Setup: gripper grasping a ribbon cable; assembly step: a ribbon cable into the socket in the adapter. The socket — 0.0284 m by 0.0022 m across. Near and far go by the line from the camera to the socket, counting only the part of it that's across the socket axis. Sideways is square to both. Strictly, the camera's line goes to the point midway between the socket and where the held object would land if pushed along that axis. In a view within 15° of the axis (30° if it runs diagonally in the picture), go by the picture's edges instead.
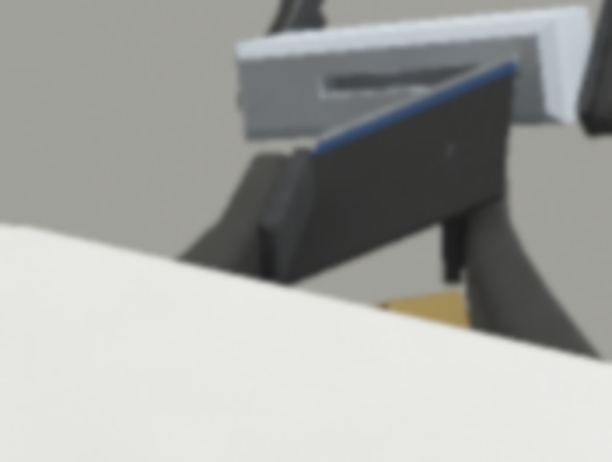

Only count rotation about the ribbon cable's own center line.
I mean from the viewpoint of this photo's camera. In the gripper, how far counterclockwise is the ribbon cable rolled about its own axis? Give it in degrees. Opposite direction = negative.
23
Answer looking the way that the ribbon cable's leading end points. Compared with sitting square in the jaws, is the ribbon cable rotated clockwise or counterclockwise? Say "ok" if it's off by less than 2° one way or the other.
Counterclockwise
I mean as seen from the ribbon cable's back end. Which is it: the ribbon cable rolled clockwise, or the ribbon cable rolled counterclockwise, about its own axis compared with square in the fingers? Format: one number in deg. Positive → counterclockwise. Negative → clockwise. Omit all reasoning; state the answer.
23
